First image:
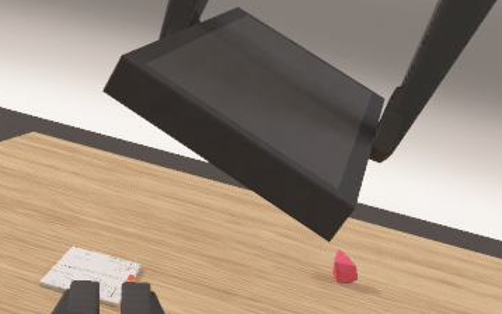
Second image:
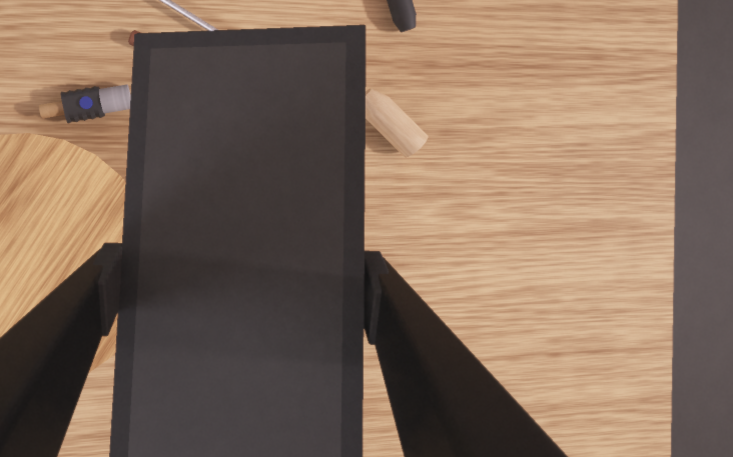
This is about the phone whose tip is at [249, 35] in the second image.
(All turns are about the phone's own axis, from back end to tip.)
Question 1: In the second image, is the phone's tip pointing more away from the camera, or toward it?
Away
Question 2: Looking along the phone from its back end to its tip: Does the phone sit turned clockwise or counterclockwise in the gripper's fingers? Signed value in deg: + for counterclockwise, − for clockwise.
11.0
